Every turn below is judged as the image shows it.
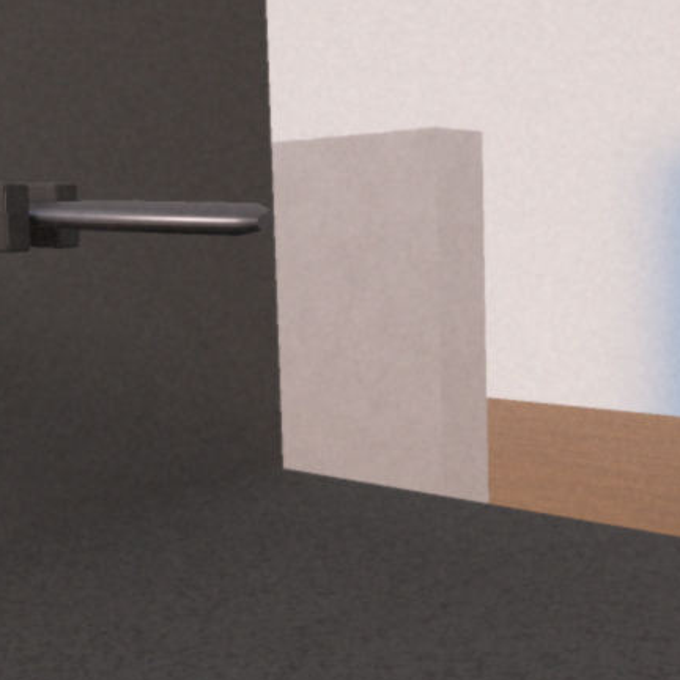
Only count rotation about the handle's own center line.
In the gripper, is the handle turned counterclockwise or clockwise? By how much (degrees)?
Counterclockwise, 15°

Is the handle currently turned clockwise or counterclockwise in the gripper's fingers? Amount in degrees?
Counterclockwise, 15°
